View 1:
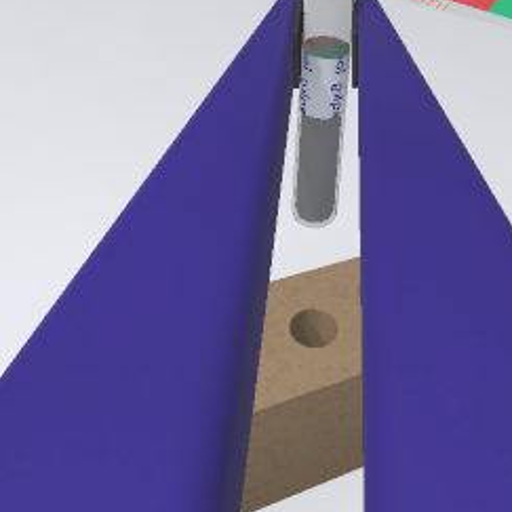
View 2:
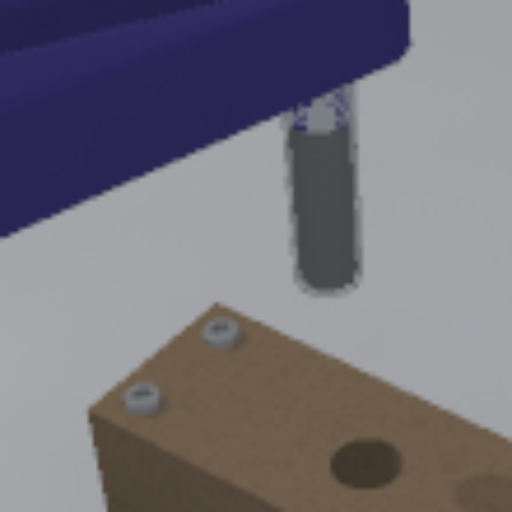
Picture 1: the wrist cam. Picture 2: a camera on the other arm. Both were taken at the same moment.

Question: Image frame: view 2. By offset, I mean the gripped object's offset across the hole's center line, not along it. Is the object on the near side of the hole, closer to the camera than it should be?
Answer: No
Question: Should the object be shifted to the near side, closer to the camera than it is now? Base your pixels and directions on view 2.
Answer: Yes
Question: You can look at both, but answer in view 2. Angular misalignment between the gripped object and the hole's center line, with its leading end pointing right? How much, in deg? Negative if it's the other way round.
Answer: -1
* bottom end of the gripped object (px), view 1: (314, 214)
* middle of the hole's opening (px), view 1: (313, 328)
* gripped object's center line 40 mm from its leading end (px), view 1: (328, 19)
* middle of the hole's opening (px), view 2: (366, 463)
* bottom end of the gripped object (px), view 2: (328, 280)
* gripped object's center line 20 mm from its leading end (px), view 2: (320, 136)
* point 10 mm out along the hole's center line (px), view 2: (362, 406)
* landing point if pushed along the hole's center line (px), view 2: (343, 458)
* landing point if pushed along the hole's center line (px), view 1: (300, 336)
